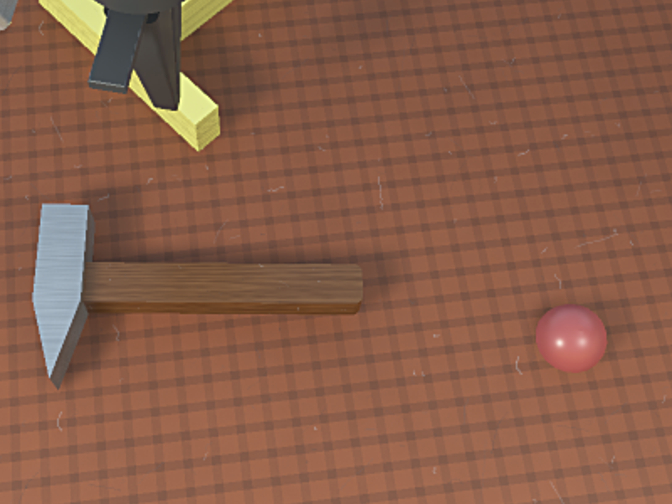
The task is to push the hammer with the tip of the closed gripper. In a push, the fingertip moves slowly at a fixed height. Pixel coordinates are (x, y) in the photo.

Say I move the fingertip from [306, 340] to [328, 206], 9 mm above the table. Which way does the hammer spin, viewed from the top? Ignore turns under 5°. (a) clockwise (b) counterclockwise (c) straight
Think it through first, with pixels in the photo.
In the photo, it goes mostly up.
The center of mass is at [78, 280].
The push's line passes right of the center of mass.
Pushing up, right of the center of mass, turns it counterclockwise.
Answer: b
